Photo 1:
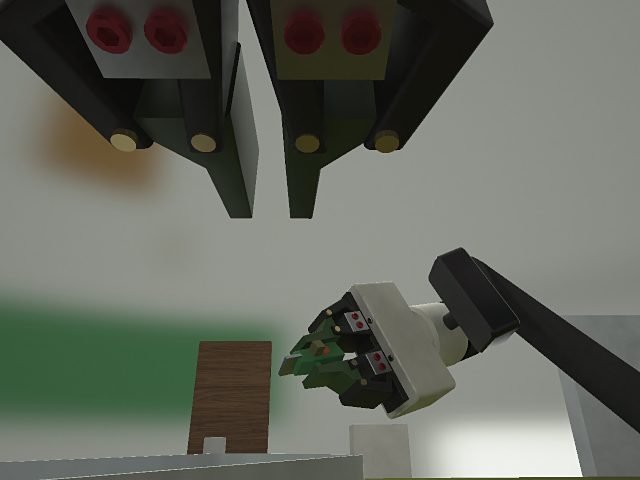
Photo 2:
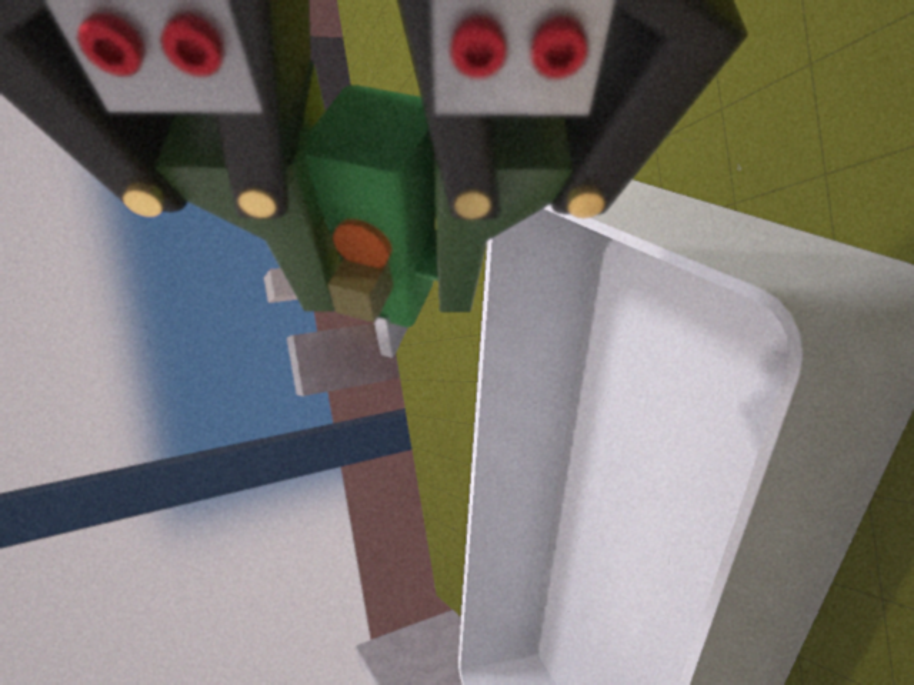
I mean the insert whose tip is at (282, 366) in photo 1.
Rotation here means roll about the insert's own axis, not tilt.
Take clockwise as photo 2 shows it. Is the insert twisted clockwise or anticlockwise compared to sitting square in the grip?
Clockwise
